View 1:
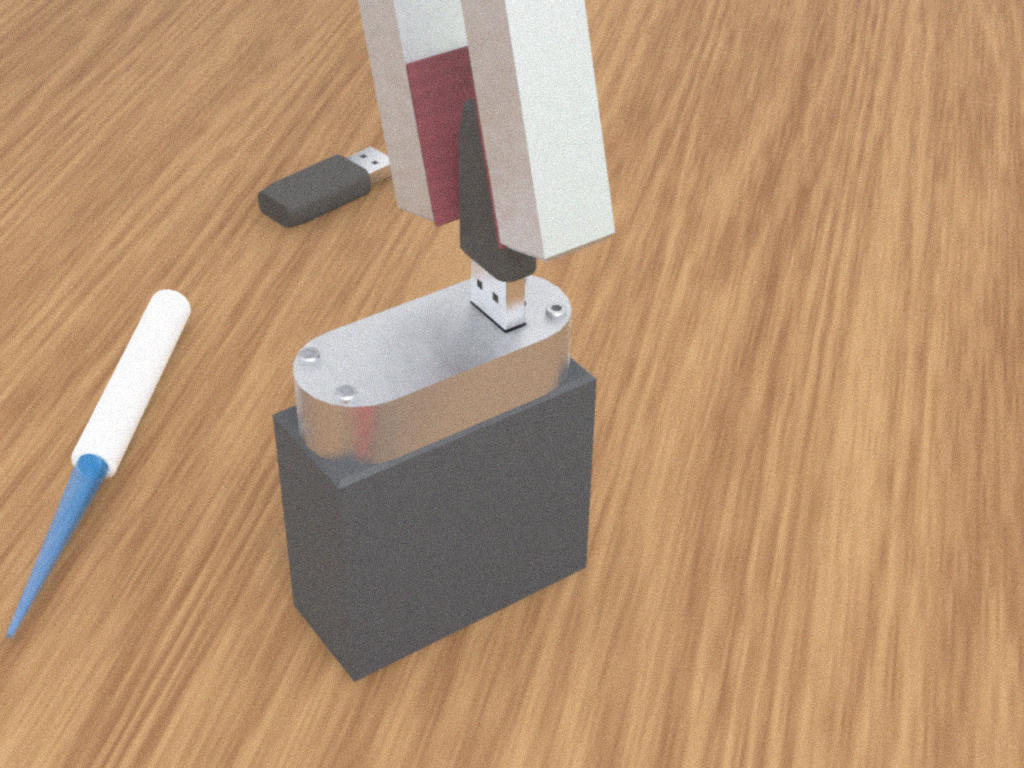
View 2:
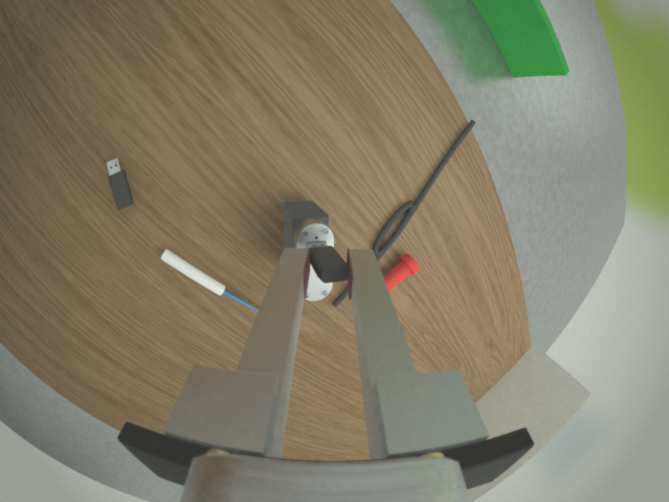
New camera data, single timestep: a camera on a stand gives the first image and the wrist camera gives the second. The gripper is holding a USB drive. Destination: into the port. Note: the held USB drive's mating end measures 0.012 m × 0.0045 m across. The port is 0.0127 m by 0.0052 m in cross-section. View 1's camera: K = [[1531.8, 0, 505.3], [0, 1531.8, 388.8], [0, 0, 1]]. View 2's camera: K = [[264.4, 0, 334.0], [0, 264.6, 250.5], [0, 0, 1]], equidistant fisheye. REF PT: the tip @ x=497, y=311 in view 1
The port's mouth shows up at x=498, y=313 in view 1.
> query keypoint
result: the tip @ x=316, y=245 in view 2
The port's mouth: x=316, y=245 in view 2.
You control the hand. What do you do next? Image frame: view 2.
It's lined up and straight, so guide it straight in.

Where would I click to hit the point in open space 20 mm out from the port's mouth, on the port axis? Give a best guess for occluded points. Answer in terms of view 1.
x=498, y=224

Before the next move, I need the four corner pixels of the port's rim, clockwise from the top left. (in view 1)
x=468, y=301, x=490, y=293, x=528, y=325, x=505, y=334

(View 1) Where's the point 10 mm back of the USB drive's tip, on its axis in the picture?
x=497, y=268

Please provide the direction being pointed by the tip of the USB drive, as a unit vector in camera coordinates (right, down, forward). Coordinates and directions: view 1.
[-0.01, 0.79, 0.62]

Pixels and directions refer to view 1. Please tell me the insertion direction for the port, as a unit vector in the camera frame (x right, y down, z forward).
[-0.01, 0.79, 0.62]

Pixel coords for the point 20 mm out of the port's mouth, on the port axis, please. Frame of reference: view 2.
x=324, y=257

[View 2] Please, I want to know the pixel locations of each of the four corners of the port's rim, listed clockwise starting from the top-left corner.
x=306, y=242, x=325, y=240, x=325, y=248, x=306, y=250

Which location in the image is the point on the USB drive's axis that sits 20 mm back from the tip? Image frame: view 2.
x=324, y=258

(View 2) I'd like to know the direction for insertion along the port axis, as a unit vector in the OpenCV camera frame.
[-0.30, -0.38, 0.88]

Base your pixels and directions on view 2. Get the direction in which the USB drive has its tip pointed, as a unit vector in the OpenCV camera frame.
[-0.30, -0.38, 0.88]

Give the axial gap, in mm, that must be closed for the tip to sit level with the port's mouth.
0.2 mm

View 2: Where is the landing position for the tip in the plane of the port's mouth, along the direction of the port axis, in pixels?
x=315, y=245

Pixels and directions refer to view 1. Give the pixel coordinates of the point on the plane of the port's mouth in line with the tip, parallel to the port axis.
x=497, y=312
